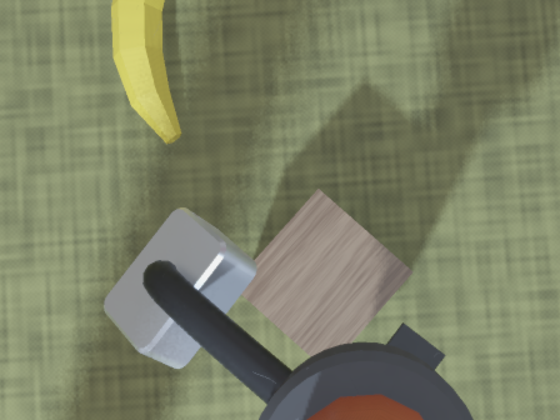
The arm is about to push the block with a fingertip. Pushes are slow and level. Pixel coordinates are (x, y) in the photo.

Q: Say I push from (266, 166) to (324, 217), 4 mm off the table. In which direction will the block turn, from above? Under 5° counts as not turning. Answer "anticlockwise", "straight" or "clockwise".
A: clockwise
